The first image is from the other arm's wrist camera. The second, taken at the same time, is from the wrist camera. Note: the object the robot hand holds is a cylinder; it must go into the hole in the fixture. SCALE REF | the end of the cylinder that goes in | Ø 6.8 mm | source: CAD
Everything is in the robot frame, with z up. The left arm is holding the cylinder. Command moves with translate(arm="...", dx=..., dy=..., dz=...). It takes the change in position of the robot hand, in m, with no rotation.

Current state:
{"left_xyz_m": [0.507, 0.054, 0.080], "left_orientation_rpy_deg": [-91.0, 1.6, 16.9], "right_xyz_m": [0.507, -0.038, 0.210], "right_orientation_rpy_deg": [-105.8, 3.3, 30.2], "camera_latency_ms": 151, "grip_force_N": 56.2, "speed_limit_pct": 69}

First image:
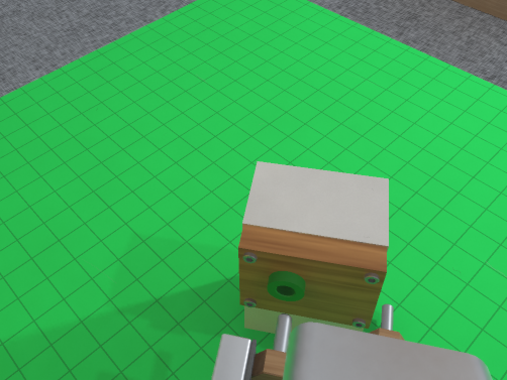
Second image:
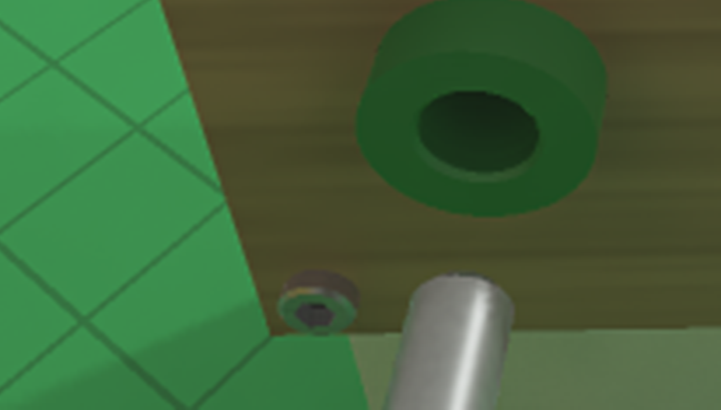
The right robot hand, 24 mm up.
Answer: translate(arm="right", dx=0.000, dy=0.000, dz=0.024)
